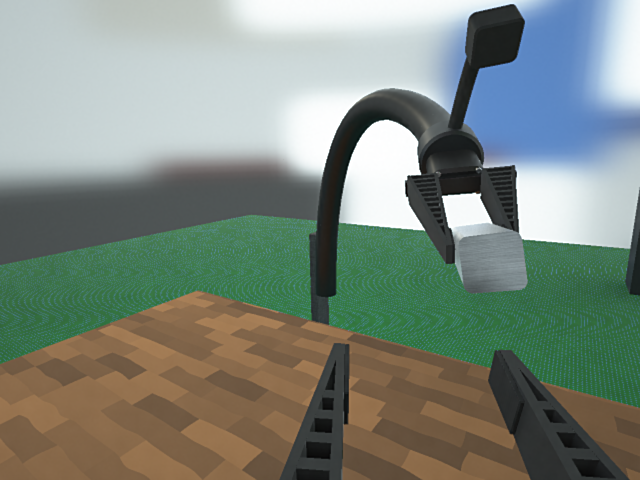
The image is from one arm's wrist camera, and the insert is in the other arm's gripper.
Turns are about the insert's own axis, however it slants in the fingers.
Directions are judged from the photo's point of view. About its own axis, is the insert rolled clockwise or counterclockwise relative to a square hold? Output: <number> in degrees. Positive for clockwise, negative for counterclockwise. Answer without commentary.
-4
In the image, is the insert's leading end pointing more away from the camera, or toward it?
Toward
